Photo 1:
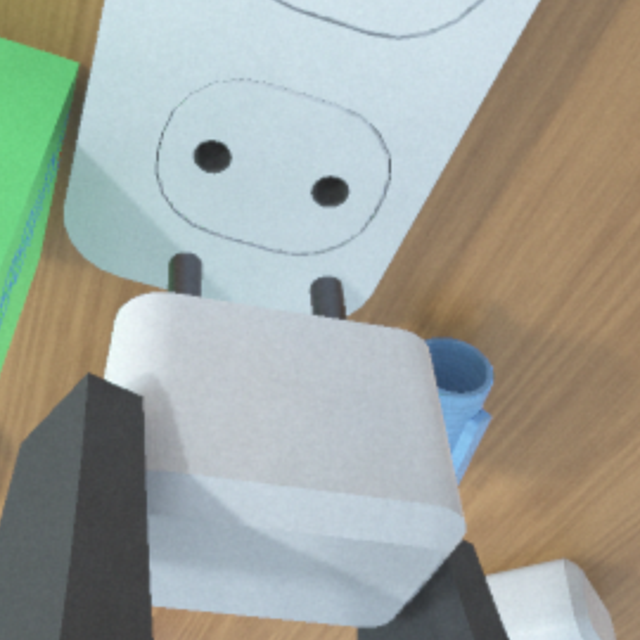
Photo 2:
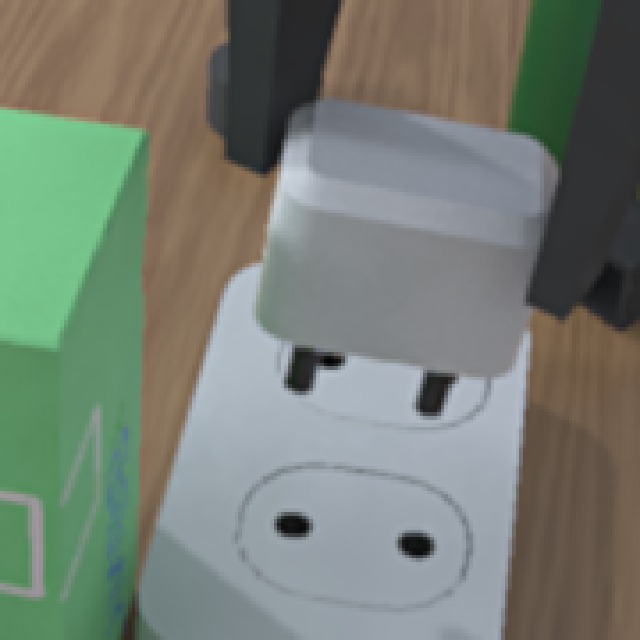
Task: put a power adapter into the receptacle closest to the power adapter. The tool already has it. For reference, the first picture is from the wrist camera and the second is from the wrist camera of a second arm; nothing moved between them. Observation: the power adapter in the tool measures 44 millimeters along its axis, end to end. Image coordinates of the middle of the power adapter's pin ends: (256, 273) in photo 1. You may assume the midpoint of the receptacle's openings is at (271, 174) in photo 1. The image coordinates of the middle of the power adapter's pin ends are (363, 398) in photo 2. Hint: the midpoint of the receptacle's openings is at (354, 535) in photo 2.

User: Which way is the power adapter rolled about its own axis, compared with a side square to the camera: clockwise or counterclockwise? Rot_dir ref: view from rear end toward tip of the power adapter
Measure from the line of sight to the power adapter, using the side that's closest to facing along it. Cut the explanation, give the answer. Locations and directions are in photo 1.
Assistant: clockwise

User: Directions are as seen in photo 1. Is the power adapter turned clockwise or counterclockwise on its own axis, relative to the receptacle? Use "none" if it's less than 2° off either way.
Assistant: counterclockwise

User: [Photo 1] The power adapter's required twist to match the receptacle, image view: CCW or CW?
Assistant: CW

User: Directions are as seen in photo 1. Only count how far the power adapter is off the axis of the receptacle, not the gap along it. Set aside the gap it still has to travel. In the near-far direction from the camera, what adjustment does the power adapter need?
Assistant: Move it farther from the camera.

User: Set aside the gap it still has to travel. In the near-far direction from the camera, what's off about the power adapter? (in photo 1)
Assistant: It's too near the camera.

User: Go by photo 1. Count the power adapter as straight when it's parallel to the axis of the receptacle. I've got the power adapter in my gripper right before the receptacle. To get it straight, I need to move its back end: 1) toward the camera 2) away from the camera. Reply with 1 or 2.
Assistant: 1

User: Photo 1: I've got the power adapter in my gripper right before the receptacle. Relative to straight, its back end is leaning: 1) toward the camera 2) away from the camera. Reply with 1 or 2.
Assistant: 2

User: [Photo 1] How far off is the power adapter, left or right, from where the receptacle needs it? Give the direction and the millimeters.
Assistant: 1.0 mm left

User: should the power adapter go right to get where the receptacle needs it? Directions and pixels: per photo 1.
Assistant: yes

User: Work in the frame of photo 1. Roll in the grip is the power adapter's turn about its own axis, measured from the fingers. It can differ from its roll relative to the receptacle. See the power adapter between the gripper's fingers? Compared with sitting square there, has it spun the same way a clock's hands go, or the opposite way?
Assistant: It has spun the opposite way to a clock's hands, by 24°.

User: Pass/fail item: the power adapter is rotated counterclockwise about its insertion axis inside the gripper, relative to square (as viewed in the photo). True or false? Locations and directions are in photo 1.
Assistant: True

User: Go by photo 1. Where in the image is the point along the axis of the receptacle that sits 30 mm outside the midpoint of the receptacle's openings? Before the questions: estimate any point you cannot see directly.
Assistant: (261, 307)

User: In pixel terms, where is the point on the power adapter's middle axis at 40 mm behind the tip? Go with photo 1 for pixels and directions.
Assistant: (268, 540)

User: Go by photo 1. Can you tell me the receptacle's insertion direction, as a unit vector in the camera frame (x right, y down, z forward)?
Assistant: [0.09, -0.73, 0.68]

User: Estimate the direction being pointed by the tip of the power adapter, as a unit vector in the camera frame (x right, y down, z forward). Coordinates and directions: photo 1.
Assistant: [0.00, -0.76, 0.65]

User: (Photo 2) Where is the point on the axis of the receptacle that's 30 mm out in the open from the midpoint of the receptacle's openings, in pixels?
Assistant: (375, 390)

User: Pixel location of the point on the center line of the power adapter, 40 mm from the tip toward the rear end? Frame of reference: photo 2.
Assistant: (421, 180)

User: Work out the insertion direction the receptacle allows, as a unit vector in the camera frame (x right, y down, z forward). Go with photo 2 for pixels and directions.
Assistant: [-0.05, 0.79, 0.62]

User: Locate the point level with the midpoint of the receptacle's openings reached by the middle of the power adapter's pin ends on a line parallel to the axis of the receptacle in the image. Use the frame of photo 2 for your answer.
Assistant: (346, 523)

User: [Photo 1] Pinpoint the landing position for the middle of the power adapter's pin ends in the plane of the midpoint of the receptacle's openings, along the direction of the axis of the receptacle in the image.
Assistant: (266, 160)
